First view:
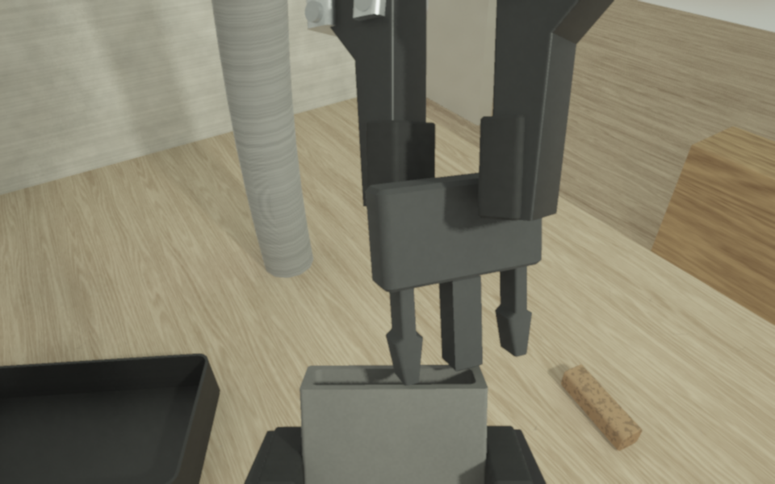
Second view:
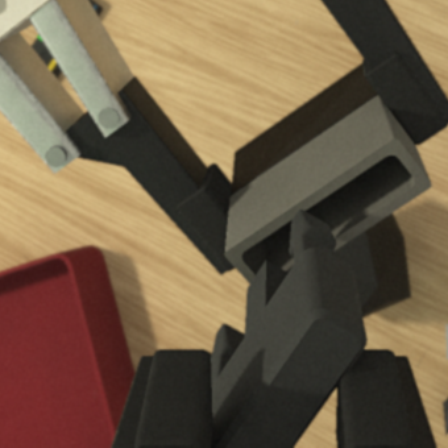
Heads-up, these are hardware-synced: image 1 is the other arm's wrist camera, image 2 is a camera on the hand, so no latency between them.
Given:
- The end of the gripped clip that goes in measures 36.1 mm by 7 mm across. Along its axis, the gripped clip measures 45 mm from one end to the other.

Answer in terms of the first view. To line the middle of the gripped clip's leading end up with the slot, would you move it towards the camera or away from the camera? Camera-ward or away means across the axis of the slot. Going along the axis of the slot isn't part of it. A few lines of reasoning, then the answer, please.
The first view: leading end at [462, 363], slot at [393, 376]
The second view: leading end at [271, 281], slot at [327, 220]
Let g be the gap along the axis, d the offset away from the first view's camera, and s the offset to the right in the first view
s ≈ 16.1 mm
In the first view it looks 3.0 mm out along the axis: 0.91 g + 0.42 d - 0.03 s = 3.0
In the second view it looks 10.5 mm out along the axis: 0.49 g + 0.79 d + 0.36 s = 10.5
Solving: g = 1.5 mm, d = 5.0 mm
So: towards

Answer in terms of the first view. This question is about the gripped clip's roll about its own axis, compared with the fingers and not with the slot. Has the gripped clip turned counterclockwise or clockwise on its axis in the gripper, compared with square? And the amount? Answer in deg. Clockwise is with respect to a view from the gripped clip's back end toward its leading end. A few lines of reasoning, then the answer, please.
Across its leading end, its midline runs from [399, 379] to [519, 348]
Square in the fingers, that would run from [424, 394] to [492, 337]
So it's rolled about 32° clockwise
So: 32 deg clockwise

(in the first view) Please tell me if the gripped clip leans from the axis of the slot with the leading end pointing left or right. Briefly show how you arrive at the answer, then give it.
Leading end at [462, 363]
30 mm back along its center line: [458, 242]
If it were straight, that would be at [464, 239]
The difference has a component of 6.4 px left
At about 4.45 px/mm, that's 6.4 / 4.45 = 1.4 mm
Its back end leans asin(1.4 / 30) = 3° that way, so its leading end points right
So: right

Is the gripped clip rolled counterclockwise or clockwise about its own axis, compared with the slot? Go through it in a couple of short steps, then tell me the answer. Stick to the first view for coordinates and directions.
Across its leading end, its midline runs from [399, 379] to [519, 348]
Matched to the slot, that would run from [394, 366] to [530, 359]
So it's rolled about 21° counterclockwise
So: counterclockwise

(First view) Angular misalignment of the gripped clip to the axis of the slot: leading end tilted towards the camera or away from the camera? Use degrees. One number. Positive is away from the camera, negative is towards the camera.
5

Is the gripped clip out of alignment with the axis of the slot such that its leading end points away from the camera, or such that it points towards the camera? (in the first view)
away
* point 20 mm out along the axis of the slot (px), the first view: [392, 293]
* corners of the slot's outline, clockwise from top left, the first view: [315, 369], [471, 368], [477, 384], [310, 385]
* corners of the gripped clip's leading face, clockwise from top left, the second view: [300, 208], [330, 225], [244, 352], [214, 335]
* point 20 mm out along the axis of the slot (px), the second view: [334, 277]
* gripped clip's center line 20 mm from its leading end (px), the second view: [271, 336]
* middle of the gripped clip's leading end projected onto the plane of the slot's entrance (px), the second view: [271, 277]
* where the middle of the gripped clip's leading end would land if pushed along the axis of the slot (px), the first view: [461, 369]

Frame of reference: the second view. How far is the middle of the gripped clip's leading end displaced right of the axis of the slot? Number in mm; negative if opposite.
-11.8

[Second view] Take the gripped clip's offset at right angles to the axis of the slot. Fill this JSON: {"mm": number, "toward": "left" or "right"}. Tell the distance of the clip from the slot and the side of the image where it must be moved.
{"mm": 11.8, "toward": "right"}
